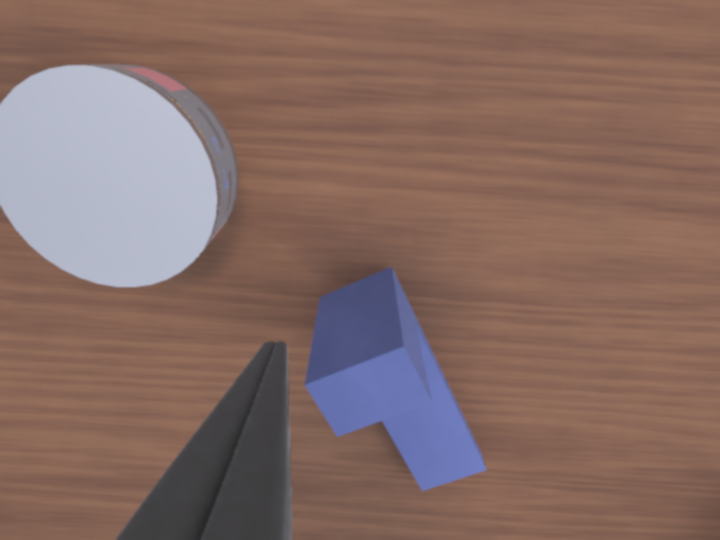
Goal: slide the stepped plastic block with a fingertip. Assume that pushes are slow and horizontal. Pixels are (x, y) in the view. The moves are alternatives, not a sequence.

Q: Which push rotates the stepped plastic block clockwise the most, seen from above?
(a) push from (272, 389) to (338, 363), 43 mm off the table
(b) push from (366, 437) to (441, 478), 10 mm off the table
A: (a)
